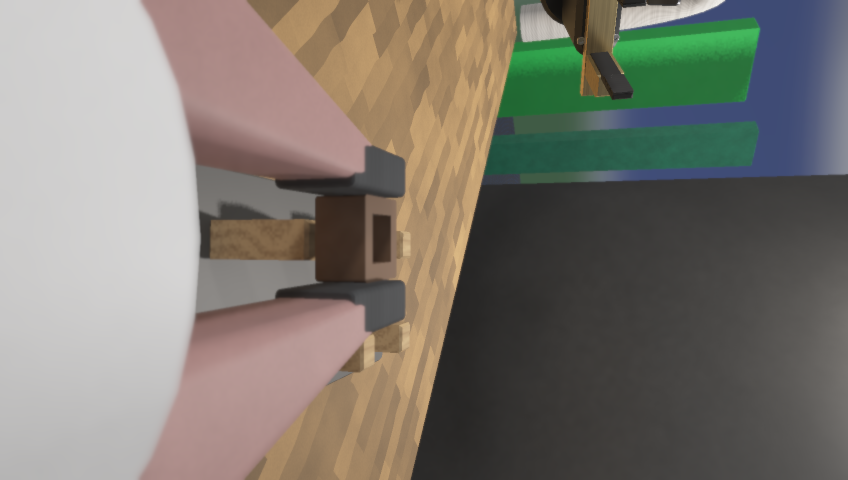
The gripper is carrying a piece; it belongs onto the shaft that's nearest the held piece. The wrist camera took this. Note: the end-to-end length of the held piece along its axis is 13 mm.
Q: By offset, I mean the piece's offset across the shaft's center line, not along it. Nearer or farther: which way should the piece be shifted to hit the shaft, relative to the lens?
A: Farther
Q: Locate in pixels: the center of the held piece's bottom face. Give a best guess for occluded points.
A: (334, 238)
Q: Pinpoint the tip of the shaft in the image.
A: (317, 240)
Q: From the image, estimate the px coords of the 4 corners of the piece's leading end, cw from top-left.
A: (314, 195), (351, 201), (351, 276), (314, 282)
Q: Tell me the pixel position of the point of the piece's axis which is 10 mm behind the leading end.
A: (370, 238)
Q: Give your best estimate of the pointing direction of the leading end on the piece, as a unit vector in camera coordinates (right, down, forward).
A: [-0.96, 0.00, 0.29]
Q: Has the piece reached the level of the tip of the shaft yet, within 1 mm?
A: no
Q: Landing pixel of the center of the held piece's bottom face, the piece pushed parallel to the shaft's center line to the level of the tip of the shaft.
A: (310, 238)
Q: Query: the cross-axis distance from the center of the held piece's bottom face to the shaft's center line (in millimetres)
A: 3.5
